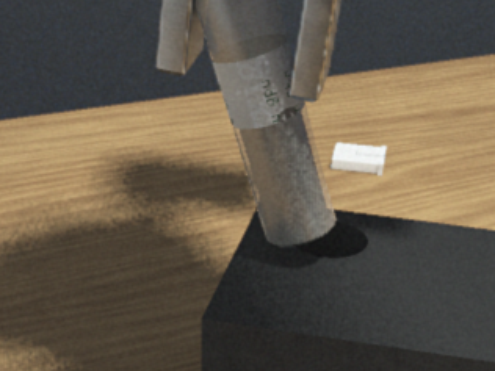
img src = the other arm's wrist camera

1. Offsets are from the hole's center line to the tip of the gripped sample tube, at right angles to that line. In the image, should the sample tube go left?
No

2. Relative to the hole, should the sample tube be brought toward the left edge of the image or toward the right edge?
It should be brought toward the right edge.

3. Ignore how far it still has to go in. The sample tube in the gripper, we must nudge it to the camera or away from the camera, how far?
Away from the camera, 10.2 mm.

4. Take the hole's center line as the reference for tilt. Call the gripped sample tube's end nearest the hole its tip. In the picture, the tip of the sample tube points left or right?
right

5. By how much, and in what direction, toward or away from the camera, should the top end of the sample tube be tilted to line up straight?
2° toward the camera

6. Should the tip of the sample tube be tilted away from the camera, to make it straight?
Yes

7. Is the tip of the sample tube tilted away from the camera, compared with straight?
No
